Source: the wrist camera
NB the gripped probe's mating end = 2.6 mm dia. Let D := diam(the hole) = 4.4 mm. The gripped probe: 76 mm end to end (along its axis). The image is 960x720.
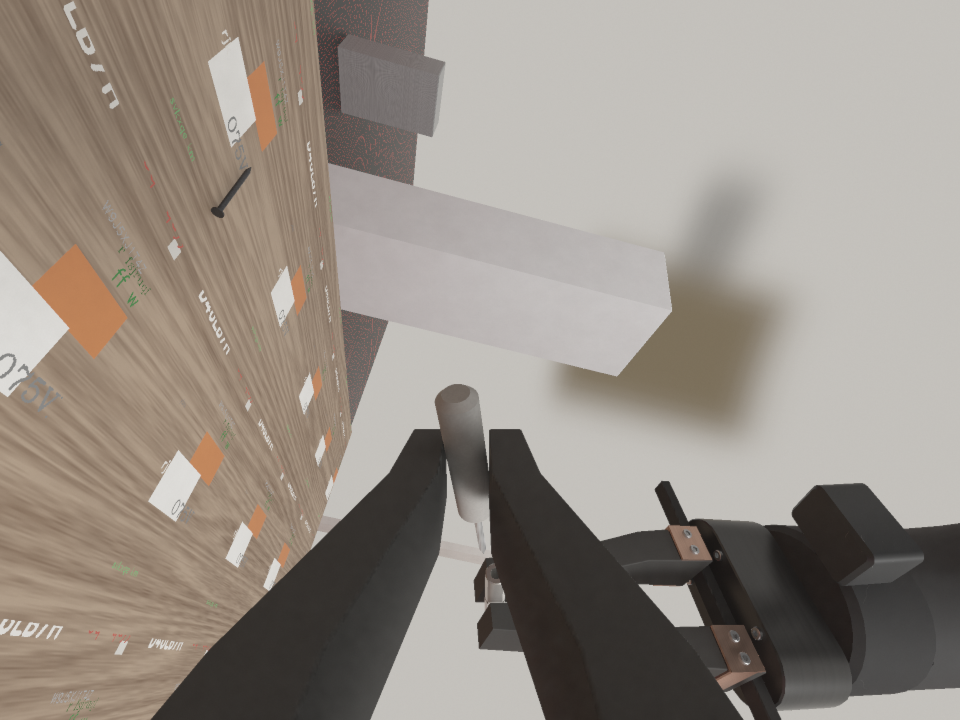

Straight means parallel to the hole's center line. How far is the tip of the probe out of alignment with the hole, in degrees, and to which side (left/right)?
6 degrees, right
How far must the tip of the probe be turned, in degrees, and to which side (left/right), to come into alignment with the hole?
6 degrees, left
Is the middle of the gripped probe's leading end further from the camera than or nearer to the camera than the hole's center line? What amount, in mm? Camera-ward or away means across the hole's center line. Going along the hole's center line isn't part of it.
nearer, 0.6 mm
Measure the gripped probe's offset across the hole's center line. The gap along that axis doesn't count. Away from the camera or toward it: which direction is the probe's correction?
Away from the camera.
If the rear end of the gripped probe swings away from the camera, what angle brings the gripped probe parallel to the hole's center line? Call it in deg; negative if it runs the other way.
-3
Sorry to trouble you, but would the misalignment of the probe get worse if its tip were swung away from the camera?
No
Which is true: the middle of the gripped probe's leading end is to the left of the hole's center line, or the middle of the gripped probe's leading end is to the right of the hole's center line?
left
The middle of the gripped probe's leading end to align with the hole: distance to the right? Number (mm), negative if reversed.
+4.9
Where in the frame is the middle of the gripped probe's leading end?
(483, 553)
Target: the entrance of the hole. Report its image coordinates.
(496, 573)
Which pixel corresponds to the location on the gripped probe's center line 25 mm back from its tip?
(476, 511)
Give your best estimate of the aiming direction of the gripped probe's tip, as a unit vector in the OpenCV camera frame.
[0.10, 0.80, 0.59]
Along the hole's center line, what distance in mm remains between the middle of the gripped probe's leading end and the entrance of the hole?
16.1 mm
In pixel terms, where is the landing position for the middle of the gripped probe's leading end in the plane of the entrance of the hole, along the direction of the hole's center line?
(483, 574)
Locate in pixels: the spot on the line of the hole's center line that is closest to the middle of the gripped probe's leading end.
(497, 552)
